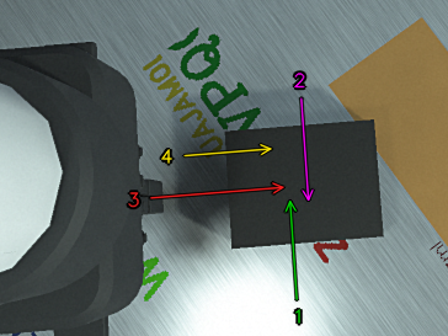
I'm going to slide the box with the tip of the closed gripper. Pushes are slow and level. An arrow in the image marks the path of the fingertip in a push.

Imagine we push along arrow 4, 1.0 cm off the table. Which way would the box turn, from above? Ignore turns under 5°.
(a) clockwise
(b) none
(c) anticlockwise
a
